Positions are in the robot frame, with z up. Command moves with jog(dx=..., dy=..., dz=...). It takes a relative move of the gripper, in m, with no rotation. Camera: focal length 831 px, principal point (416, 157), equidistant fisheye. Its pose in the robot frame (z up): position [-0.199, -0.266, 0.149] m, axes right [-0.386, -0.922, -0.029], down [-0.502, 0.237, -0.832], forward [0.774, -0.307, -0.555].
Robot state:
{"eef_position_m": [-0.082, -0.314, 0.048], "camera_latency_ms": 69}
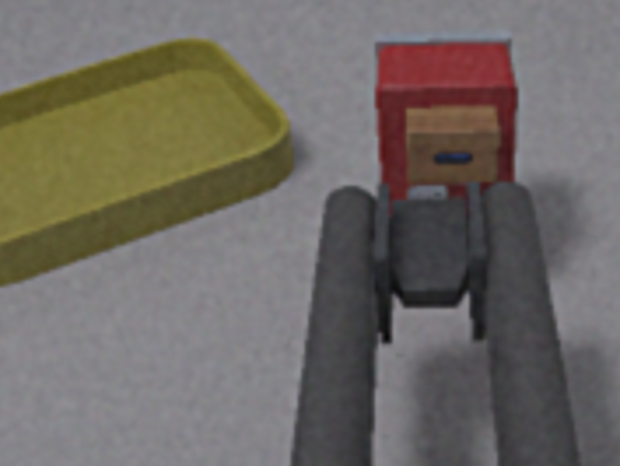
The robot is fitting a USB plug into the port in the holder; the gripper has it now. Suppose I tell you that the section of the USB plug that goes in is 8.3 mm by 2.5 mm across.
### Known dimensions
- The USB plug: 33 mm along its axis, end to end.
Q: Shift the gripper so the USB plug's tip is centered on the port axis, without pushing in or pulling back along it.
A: jog(dx=-0.002, dy=-0.005, dz=0.000)
